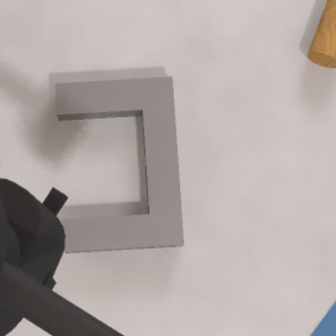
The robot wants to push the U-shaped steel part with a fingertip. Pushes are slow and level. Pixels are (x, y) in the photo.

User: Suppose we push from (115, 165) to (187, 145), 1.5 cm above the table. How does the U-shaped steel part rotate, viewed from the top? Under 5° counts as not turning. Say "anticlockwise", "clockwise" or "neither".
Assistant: neither
